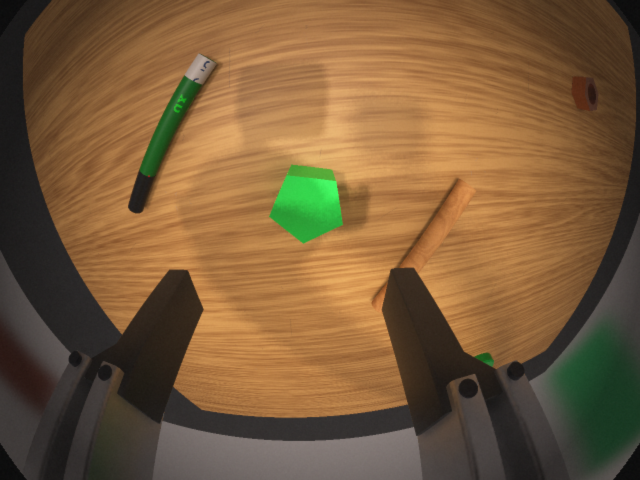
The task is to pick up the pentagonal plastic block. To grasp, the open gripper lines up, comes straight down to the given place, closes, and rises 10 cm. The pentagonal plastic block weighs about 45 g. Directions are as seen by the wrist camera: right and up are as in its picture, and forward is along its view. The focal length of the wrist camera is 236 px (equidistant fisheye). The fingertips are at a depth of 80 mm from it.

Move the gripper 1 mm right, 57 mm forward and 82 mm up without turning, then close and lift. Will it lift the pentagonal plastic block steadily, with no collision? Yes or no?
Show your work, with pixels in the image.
Open fingertips: (247, 142) and (358, 139)
Their height above the table: 20 mm
Way in: clear.
Between the pads: nothing. They close 11 mm to the side of it.
Answer: No
